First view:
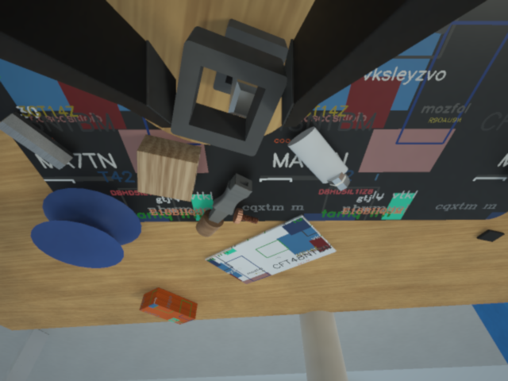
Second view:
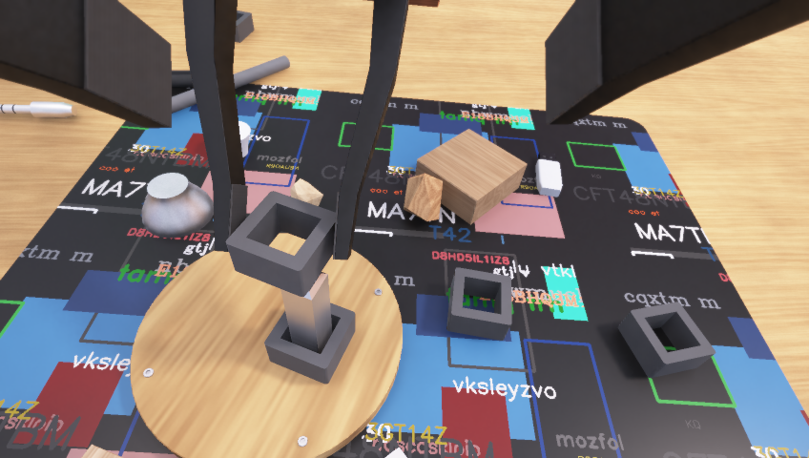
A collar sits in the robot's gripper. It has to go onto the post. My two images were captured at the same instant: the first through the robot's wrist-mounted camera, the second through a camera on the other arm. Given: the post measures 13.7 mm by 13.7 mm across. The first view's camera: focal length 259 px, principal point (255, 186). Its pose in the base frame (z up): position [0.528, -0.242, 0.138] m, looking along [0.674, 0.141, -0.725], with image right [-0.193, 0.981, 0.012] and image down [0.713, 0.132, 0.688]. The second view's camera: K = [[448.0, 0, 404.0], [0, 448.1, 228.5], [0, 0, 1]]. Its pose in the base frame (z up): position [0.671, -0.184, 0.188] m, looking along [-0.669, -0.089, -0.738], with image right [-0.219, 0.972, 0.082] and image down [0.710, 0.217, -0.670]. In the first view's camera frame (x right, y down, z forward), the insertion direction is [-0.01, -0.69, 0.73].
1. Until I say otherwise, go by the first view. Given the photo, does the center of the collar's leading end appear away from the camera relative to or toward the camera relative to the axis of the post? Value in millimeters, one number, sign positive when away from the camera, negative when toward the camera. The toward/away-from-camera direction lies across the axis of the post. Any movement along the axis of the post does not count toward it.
-8
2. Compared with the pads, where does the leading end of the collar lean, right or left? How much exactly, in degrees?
0°
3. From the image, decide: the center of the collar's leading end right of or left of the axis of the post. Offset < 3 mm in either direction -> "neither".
Left
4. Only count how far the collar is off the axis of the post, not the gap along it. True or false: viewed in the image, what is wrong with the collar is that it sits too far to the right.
False
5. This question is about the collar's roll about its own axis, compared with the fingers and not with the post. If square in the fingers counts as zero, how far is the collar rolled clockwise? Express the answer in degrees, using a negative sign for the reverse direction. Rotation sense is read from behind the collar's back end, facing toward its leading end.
+20
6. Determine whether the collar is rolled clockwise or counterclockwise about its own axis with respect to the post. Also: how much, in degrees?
Clockwise, 1°
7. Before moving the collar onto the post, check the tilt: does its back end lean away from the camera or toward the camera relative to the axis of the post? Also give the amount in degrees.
0°
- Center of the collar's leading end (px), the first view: (228, 86)
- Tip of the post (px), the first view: (248, 105)
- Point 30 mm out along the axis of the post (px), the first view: (248, 148)
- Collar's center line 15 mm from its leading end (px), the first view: (225, 105)
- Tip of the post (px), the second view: (304, 278)
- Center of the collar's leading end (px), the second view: (289, 255)
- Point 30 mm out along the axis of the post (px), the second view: (297, 227)
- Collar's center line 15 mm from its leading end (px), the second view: (285, 230)
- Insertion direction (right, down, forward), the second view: [-0.08, 0.67, 0.74]
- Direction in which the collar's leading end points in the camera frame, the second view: [-0.08, 0.67, 0.74]
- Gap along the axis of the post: 3 mm
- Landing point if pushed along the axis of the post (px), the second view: (290, 259)
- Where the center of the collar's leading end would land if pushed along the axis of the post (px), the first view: (229, 83)
